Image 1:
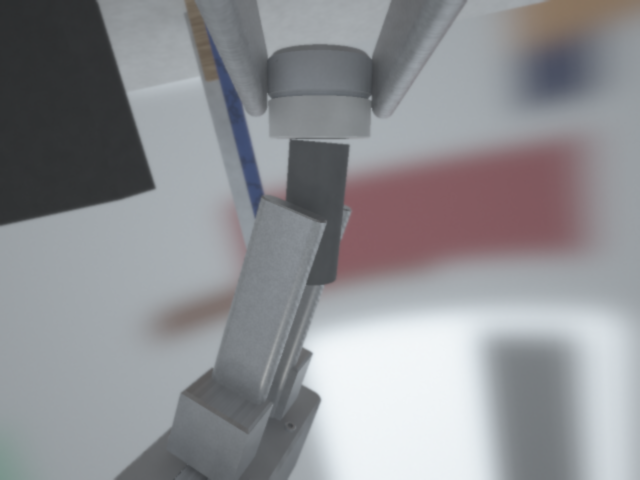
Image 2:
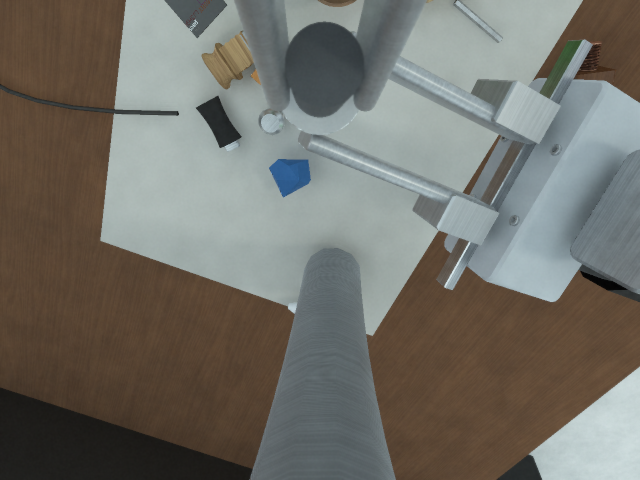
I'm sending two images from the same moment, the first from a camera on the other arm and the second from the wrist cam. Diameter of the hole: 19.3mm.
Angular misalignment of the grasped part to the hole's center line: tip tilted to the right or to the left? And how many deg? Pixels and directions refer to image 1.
Right, 5°
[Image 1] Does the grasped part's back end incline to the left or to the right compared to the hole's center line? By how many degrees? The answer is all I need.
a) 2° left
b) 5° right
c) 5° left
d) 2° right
c
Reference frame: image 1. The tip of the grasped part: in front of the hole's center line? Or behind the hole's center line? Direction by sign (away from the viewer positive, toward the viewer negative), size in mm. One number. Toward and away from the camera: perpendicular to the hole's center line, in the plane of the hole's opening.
0.0
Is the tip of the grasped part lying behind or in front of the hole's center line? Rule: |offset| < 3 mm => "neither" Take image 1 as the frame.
neither
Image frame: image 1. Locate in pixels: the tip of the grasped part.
(319, 141)
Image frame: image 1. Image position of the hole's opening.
(319, 138)
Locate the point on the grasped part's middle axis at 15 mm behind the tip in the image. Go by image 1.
(315, 189)
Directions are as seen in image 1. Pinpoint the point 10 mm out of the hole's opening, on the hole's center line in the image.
(319, 170)
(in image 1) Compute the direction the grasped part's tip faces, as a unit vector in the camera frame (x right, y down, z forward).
[0.08, -0.97, -0.24]
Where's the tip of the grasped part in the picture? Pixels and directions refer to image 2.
(320, 88)
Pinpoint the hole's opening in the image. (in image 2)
(320, 88)
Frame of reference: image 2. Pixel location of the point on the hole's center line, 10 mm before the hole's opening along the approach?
(320, 87)
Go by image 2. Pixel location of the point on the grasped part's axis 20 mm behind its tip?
(321, 80)
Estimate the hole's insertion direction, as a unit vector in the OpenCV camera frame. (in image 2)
[-0.01, -0.33, 0.94]
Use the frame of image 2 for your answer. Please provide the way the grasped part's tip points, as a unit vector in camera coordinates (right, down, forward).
[-0.02, -0.25, 0.97]
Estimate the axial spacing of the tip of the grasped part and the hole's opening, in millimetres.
1.0 mm
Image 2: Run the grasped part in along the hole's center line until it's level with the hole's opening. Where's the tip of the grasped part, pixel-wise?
(320, 88)
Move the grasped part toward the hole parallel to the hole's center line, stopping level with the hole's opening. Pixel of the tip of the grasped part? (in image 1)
(319, 138)
